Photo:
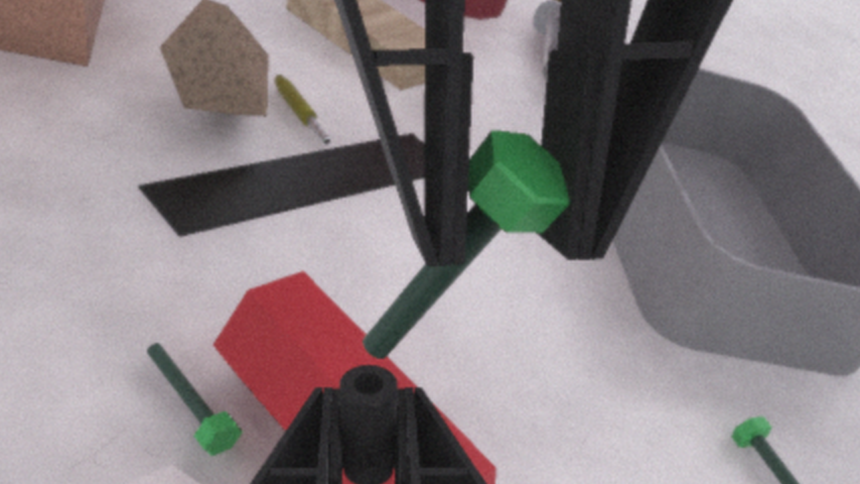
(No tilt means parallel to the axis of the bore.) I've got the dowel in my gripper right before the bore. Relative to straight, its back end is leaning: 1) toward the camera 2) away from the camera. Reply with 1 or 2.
1
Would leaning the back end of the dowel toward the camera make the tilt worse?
Yes
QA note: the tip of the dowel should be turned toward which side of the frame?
Right
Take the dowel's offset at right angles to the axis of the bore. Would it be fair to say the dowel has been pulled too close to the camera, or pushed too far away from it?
pushed
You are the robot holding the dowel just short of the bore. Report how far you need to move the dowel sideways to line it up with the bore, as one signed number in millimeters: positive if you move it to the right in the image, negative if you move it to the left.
-1 mm
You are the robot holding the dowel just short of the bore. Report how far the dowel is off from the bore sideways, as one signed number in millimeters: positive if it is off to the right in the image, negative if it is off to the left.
+1 mm
